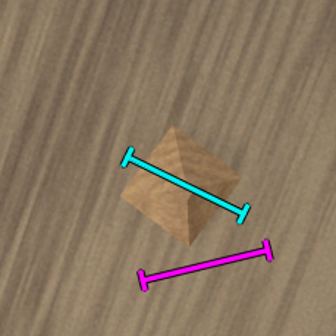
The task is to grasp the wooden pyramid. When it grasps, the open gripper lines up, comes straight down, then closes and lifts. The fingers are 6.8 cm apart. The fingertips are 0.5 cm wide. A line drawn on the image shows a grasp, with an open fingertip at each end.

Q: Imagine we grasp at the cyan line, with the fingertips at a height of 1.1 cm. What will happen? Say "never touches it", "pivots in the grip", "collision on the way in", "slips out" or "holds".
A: slips out
